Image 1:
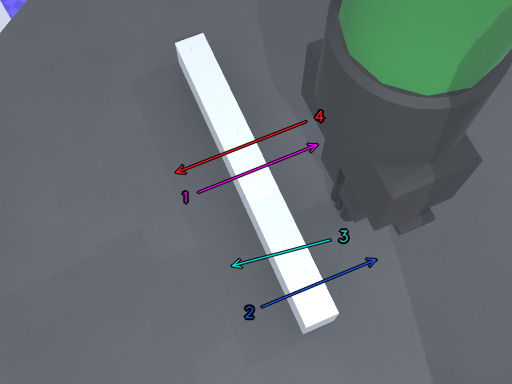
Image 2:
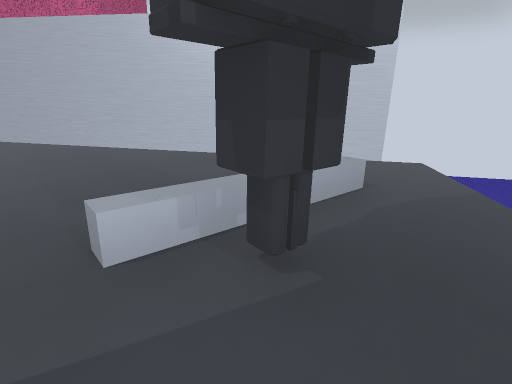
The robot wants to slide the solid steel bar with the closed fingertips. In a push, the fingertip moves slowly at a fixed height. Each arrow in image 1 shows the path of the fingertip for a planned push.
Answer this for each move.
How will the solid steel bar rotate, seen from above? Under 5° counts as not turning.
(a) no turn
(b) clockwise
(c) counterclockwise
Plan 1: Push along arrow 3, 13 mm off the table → b
